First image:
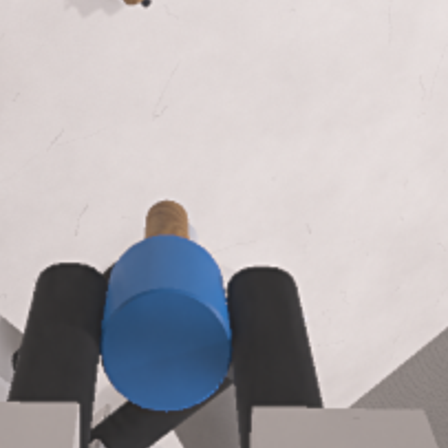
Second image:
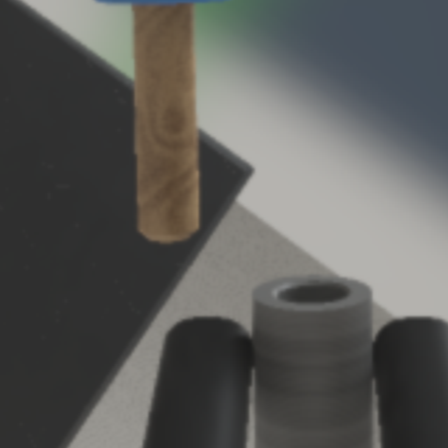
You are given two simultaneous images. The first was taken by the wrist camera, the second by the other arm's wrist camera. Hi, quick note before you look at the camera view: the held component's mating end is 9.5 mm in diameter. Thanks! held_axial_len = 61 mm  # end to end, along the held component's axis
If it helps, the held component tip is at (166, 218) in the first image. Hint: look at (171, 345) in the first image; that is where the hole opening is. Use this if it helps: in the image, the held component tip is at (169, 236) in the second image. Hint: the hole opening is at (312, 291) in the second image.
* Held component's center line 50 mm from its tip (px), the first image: (166, 321)
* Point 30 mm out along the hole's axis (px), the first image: (171, 417)
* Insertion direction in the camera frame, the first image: [0.01, -0.19, 0.98]
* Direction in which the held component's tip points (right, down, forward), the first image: [0.01, -0.19, 0.98]
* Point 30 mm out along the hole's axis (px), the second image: (308, 75)
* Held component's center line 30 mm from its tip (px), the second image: (164, 45)
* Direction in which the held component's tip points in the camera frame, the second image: [0.01, 1.00, 0.10]
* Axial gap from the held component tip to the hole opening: 2.4 mm
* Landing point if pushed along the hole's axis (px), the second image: (169, 251)
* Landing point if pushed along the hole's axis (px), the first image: (167, 214)
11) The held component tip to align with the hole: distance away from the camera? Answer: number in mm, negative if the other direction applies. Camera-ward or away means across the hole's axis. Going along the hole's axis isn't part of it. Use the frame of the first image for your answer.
31.7
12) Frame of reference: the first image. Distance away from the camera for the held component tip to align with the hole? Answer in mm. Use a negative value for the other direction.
31.7
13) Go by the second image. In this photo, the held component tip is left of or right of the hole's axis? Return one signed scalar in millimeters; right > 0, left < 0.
-20.7
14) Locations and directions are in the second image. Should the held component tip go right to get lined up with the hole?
Yes
